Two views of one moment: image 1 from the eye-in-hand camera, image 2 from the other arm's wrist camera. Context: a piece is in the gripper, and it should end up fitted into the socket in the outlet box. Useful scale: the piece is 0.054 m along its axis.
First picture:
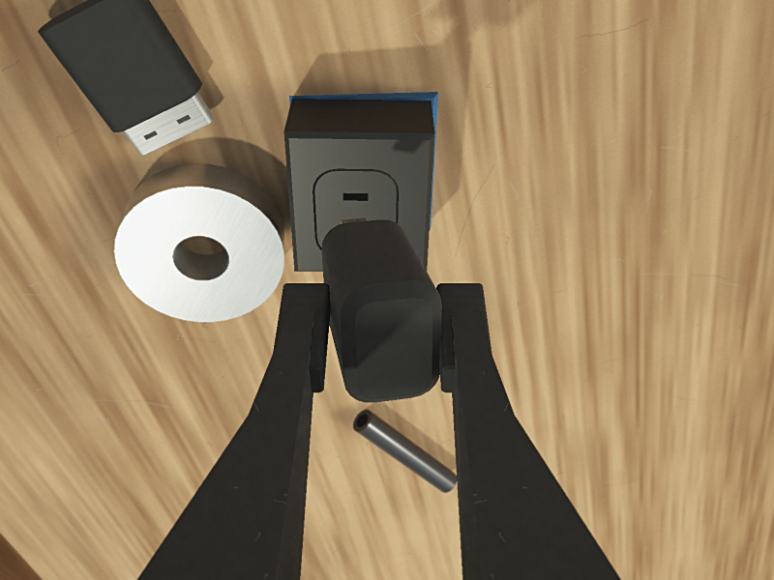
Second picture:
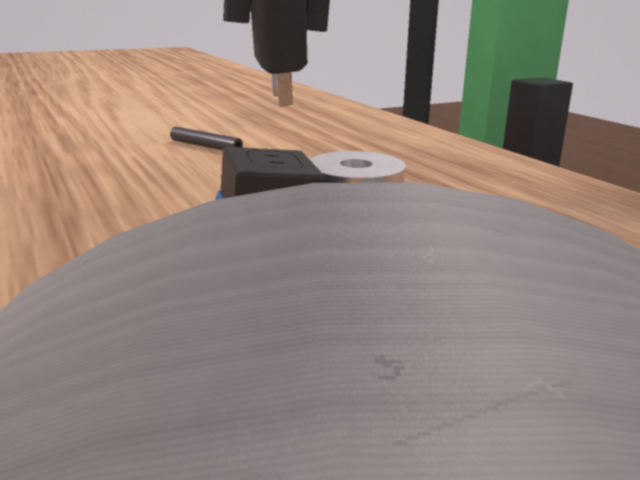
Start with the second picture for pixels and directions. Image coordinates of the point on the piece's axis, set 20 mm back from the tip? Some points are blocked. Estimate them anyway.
(280, 56)
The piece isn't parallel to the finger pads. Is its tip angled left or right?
Right
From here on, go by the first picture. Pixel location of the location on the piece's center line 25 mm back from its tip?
(370, 286)
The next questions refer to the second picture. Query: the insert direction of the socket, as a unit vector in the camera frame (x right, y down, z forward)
[-0.11, 0.93, 0.36]
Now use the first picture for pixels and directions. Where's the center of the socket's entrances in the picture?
(355, 215)
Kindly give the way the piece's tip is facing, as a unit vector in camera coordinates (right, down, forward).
[-0.19, -0.44, 0.88]
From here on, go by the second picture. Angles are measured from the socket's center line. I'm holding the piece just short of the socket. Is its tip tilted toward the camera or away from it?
Away from the camera.
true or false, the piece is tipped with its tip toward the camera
false
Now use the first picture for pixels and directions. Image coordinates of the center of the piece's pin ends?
(354, 243)
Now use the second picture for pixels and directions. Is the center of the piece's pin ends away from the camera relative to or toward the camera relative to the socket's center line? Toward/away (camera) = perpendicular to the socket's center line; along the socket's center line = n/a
Toward
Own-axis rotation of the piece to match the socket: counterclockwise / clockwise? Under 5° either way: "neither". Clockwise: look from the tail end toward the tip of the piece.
neither
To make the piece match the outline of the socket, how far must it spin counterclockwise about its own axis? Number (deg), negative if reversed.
-1
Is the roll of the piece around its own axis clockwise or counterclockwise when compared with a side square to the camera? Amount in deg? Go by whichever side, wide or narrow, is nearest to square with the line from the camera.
11° counterclockwise
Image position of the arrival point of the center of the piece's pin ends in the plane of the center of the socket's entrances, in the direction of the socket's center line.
(277, 164)
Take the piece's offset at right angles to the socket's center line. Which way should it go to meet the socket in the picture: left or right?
Left
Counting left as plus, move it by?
2 mm
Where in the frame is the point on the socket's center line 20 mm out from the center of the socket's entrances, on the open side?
(277, 117)
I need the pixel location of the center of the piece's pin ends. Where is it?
(282, 100)
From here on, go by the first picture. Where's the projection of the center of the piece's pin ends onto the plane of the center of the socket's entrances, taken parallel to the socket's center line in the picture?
(357, 186)
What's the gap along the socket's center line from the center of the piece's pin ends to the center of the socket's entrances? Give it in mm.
30 mm
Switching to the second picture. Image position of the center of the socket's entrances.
(274, 159)
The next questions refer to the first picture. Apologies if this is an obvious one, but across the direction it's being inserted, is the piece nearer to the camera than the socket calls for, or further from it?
nearer
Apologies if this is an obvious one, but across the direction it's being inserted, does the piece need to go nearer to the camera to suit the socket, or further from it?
further
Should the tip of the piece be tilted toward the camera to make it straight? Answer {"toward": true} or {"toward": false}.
{"toward": true}
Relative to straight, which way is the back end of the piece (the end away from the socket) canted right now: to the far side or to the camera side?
Camera side
